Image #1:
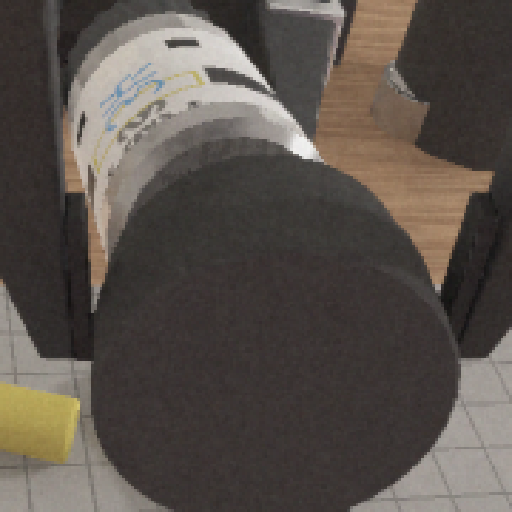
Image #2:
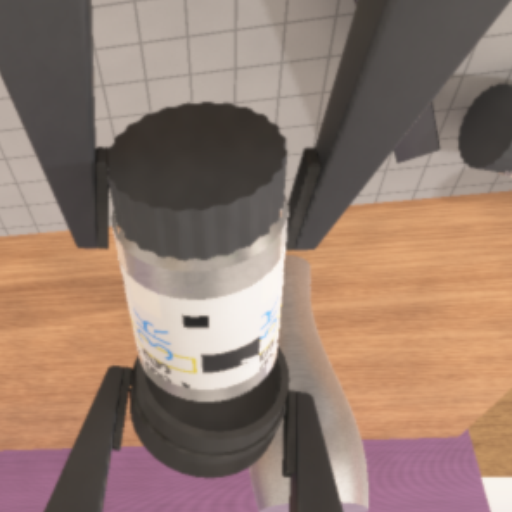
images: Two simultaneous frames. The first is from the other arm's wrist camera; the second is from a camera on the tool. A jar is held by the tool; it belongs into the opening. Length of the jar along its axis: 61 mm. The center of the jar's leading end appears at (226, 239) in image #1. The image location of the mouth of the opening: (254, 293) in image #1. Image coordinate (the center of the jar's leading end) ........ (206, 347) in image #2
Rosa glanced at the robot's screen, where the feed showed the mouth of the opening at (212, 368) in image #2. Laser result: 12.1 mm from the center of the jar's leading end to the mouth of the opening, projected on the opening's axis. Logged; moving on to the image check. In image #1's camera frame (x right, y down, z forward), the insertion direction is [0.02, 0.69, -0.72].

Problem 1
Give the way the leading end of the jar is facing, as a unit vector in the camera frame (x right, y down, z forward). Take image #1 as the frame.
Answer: [0.18, 0.64, -0.74]

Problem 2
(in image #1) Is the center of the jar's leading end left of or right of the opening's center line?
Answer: Left

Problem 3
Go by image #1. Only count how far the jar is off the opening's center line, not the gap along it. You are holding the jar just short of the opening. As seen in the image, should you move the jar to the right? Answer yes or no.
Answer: Yes

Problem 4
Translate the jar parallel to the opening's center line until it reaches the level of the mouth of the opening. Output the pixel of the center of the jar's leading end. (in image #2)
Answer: (201, 371)

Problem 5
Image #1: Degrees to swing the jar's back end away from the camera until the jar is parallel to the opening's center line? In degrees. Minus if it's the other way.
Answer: -1

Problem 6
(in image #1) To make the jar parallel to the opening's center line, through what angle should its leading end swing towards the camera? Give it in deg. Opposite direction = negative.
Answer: -1

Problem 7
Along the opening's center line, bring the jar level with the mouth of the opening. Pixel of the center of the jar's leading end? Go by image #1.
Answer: (233, 286)

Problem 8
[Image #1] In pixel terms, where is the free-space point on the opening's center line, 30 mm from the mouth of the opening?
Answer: (234, 185)

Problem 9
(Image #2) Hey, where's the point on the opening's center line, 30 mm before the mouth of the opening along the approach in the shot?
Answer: (228, 304)

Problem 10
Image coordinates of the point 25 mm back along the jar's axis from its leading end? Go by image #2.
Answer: (202, 282)

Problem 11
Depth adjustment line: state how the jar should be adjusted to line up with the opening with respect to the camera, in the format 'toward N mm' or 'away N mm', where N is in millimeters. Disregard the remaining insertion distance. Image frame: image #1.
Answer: away 2 mm

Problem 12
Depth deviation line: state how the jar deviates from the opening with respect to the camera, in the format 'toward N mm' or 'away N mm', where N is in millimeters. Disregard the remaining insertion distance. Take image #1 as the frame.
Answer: toward 2 mm

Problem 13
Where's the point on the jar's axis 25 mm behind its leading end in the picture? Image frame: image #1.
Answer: (189, 166)

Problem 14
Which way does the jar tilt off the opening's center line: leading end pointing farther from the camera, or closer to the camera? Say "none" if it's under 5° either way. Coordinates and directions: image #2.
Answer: none

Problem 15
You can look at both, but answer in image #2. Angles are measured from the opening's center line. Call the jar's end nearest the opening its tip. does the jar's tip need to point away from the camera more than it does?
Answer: yes
